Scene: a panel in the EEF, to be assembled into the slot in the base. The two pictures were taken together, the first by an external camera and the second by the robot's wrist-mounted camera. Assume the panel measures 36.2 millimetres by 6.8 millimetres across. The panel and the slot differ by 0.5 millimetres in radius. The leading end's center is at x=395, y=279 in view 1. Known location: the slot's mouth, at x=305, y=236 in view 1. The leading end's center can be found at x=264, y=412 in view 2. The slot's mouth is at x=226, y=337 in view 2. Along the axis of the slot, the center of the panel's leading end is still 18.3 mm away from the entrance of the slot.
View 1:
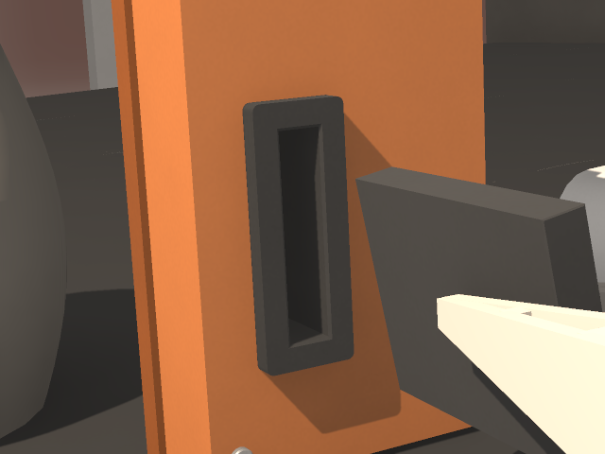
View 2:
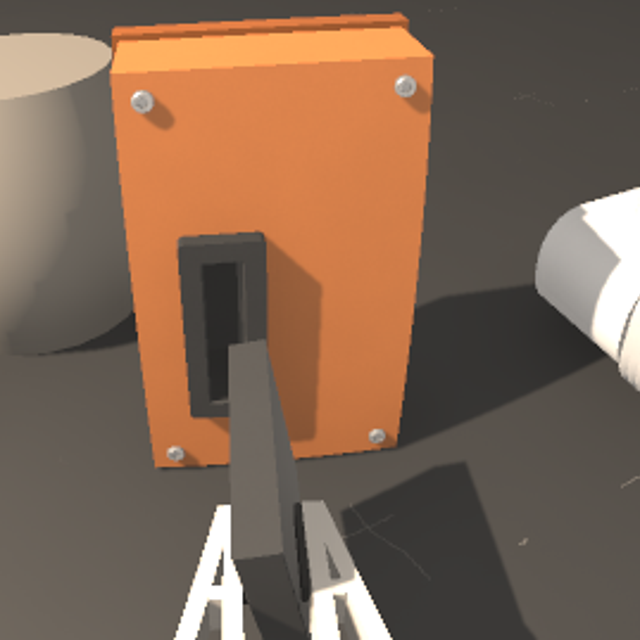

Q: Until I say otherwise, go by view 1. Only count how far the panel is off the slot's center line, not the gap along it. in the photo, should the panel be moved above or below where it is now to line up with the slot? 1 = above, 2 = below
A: 1

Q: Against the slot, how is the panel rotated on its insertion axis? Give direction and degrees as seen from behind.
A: Anticlockwise 10°

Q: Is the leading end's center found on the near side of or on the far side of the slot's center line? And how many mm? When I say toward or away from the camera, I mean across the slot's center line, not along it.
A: far side, 7.7 mm

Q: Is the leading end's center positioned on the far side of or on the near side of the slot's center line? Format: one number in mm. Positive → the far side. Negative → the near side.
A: 7.7

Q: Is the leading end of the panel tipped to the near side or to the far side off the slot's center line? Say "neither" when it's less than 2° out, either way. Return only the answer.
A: far side

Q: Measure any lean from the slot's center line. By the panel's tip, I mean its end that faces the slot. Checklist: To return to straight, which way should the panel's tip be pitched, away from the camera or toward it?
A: The tip should be pitched 3° toward the camera.

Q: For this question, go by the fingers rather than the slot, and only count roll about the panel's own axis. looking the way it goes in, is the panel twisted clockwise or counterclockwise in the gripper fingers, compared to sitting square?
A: counterclockwise

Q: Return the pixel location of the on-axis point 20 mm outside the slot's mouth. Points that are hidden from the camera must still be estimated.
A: x=367, y=257

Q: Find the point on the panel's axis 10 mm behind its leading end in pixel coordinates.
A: x=428, y=291

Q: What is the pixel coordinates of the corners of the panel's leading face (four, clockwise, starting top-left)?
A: x=354, y=178, x=391, y=166, x=433, y=374, x=399, y=389

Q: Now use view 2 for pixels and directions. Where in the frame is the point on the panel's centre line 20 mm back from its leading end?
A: x=270, y=487

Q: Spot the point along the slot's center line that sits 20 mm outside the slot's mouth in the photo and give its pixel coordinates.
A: x=232, y=402

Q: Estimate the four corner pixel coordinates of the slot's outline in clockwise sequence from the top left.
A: x=203, y=265, x=242, y=263, x=246, y=400, x=211, y=402

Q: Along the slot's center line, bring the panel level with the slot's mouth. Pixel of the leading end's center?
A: x=256, y=353

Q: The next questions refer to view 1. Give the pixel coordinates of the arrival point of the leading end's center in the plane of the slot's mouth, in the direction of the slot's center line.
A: x=337, y=259

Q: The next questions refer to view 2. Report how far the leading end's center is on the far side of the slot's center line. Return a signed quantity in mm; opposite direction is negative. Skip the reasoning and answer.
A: 5.4
